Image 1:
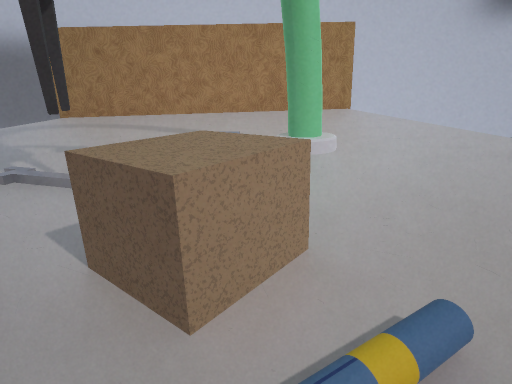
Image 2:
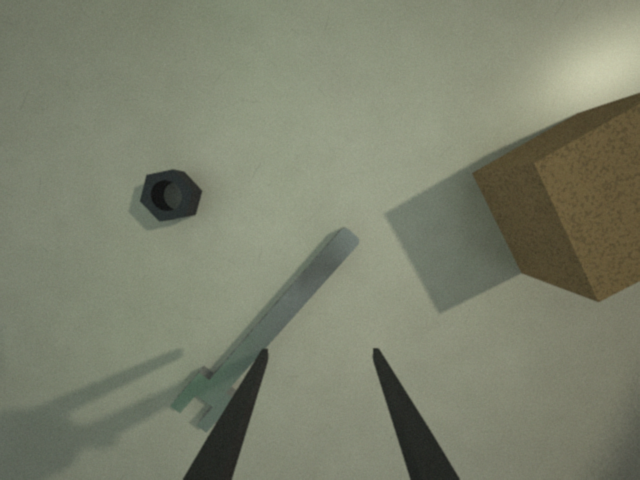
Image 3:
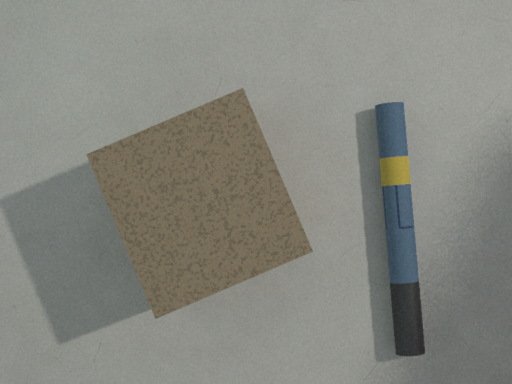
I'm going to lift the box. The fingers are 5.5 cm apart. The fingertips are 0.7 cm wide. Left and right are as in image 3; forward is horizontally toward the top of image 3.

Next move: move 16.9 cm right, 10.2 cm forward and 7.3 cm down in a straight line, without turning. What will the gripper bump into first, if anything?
The box
